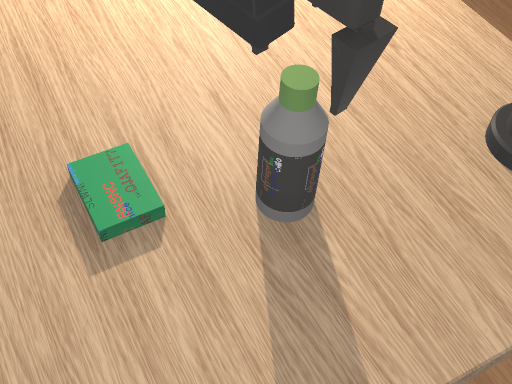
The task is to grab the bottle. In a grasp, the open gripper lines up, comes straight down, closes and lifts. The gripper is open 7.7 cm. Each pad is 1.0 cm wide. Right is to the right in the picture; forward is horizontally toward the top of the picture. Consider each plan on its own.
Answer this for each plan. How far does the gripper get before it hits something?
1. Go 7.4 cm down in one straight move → About 6.8 cm
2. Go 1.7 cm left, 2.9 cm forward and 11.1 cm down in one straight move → About 3.9 cm
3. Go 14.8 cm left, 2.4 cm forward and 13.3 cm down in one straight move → About 4.2 cm
